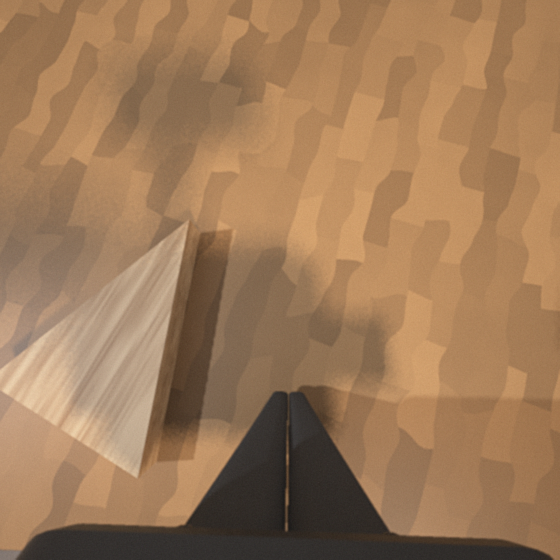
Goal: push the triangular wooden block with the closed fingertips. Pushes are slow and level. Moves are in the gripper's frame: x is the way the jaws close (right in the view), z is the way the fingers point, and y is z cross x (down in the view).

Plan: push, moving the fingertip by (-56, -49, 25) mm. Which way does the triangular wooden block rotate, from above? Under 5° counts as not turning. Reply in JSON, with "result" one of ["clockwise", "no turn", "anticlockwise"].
{"result": "anticlockwise"}

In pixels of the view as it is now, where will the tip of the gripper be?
(158, 258)

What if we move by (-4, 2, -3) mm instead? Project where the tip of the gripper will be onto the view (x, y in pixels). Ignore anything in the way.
(276, 407)
